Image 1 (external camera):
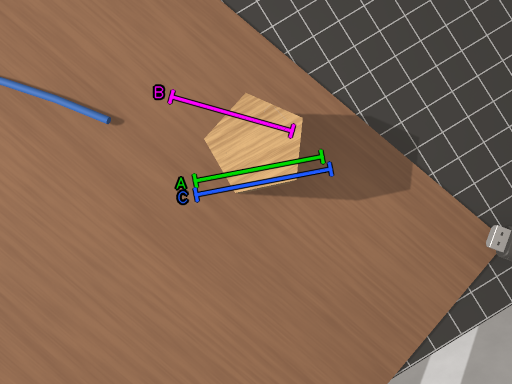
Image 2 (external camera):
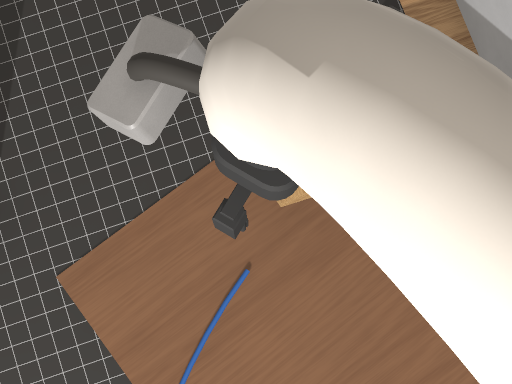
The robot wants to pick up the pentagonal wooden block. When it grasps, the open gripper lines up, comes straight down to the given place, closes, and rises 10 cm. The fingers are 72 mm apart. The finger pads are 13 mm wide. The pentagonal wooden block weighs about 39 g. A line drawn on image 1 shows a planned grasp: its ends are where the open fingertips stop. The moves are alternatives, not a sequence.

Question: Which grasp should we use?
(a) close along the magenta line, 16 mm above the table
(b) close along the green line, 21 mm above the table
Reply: (b)
